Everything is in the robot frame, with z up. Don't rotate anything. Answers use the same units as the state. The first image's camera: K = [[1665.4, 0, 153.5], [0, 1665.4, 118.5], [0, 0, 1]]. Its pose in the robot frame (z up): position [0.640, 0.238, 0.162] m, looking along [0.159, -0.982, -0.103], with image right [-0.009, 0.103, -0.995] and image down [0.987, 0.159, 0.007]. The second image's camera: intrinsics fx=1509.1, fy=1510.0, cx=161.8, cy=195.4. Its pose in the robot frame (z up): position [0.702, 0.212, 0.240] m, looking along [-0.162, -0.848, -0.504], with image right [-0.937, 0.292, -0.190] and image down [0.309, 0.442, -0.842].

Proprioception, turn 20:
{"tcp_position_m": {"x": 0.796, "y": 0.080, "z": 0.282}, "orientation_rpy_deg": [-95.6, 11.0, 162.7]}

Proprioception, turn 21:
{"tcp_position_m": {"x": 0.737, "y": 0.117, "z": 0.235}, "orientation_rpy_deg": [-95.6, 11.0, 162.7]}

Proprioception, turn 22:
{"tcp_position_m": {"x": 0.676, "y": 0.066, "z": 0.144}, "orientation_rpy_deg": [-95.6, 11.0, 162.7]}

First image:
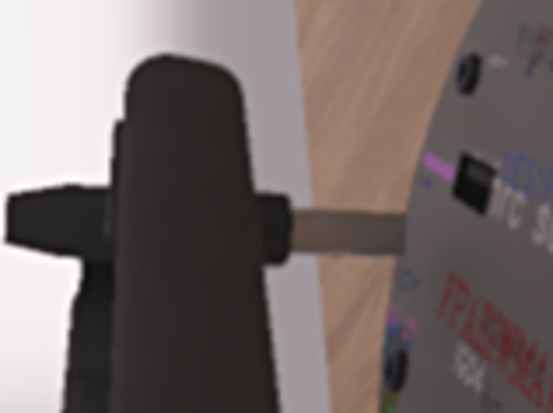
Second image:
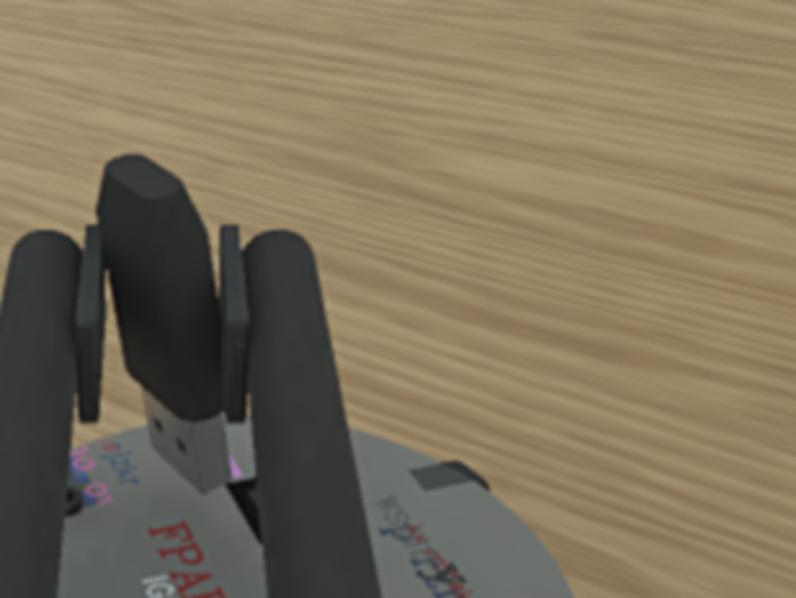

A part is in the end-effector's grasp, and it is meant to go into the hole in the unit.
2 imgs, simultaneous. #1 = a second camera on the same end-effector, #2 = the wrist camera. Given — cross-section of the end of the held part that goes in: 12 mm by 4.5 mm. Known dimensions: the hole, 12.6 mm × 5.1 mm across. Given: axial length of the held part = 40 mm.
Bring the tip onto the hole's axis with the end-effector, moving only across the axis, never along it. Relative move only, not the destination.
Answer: {"x": -0.008, "y": 0.004, "z": -0.002}
